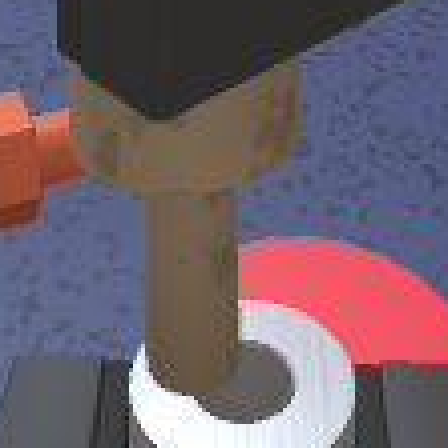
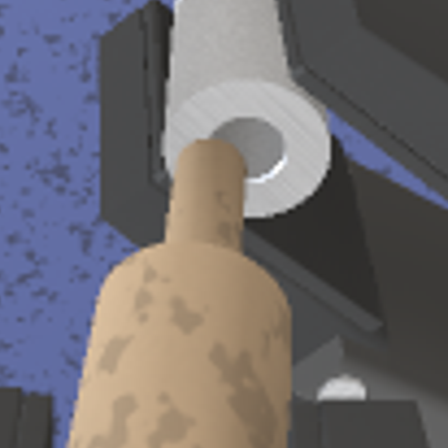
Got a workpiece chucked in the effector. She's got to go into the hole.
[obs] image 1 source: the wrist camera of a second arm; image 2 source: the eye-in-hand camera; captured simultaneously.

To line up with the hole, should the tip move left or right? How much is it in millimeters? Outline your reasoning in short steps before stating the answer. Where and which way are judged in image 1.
Tip at (193, 362), hole at (242, 379)
Gap along the axis ≈ 0.3 mm
Pushed straight in, it lands at (193, 366)
Its miss has a component of 48.8 px left
Scale that way ≈ 14.99 px/mm
Offset = 48.8 / 14.99 = 3.3 mm
Answer: Right, 3.3 mm
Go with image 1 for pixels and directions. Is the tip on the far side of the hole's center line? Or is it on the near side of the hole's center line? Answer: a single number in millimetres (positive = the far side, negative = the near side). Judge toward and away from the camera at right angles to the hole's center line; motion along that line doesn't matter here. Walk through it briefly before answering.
Image 1: tip at (193, 362), hole at (242, 379)
Image 2: tip at (211, 166), hole at (246, 150)
Let g be the gap along the axis, d the offset away from image 1's camera, and s the offset to the right in image 1
s ≈ -3.3 mm
In image 1 it looks 0.9 mm out along the axis: 0.76 g + 0.65 d + 0.02 s = 0.9
In image 2 it looks 1.3 mm out along the axis: 0.65 g - 0.55 d - 0.52 s = 1.3
Solving: g = 0.3 mm, d = 1.1 mm
Answer: 1.1
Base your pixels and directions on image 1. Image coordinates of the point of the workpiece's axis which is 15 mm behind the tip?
(185, 148)
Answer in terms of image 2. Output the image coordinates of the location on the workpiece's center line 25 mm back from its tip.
(181, 423)
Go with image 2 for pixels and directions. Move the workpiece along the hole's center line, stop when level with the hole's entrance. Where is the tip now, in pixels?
(211, 163)
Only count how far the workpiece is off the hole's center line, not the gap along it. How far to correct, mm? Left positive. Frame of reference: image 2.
-3.1 mm
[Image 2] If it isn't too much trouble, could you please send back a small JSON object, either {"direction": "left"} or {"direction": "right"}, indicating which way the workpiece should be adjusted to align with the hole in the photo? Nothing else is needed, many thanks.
{"direction": "right"}
